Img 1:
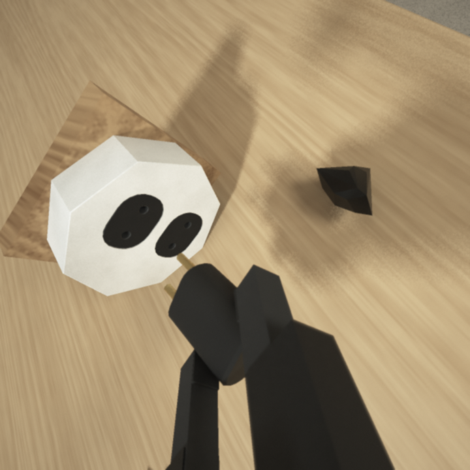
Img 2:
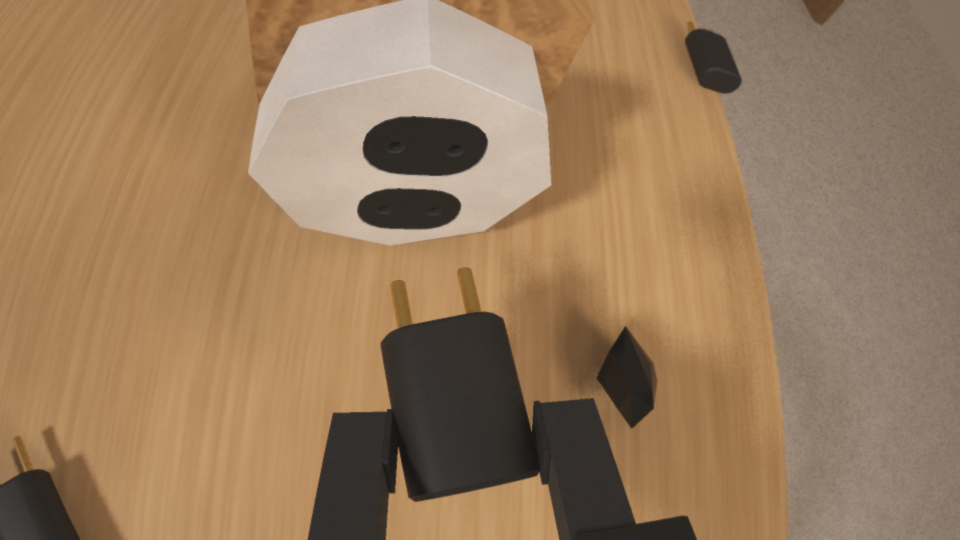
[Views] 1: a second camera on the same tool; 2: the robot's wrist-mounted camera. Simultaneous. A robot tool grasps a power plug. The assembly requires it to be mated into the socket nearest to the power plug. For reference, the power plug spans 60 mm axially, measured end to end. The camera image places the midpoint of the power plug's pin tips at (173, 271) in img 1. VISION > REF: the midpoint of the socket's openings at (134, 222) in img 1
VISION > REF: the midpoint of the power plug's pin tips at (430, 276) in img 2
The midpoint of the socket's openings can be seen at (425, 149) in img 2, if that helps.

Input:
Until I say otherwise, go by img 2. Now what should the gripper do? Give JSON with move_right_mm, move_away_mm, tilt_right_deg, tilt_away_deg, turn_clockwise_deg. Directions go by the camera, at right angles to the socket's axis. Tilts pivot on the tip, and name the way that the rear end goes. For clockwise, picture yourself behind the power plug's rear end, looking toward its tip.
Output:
{"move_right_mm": 0.4, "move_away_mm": -1.8, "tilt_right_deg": -7, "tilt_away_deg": 2, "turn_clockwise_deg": 13}
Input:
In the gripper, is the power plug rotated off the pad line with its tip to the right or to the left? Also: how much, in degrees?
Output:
9 degrees left
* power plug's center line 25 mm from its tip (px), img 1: (201, 302)
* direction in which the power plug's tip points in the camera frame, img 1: [-0.64, -0.50, 0.58]
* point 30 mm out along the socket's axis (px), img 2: (429, 233)
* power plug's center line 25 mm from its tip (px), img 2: (448, 360)
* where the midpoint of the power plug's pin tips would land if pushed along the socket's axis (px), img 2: (424, 152)
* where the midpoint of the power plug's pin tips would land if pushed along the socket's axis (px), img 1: (137, 223)
